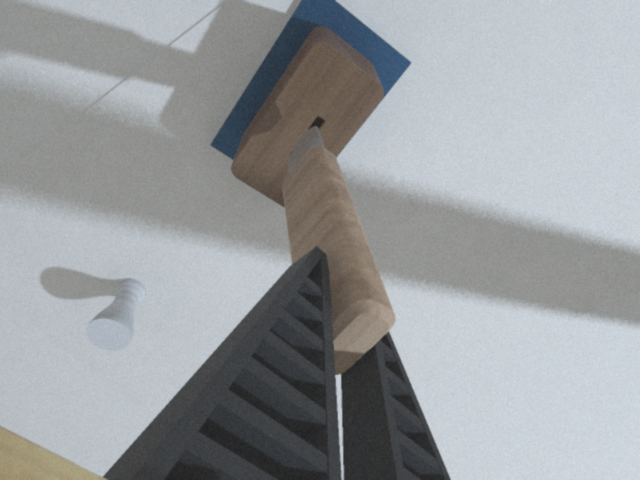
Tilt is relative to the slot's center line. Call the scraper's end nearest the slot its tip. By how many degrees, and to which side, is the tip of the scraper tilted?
7° to the left

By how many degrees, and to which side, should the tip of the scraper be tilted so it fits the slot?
7° to the right

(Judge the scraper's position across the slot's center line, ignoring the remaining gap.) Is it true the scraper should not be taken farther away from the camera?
No

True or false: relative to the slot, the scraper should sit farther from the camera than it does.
True

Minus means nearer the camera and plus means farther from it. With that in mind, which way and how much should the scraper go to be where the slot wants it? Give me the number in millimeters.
+4.0 mm

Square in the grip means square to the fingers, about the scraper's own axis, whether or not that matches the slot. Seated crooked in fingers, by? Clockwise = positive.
-11°

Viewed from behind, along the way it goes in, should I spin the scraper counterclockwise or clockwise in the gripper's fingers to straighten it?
clockwise

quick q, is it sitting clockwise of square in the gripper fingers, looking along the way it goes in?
no

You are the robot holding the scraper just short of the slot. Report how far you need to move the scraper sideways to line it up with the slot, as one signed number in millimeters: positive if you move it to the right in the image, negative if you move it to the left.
+2.7 mm
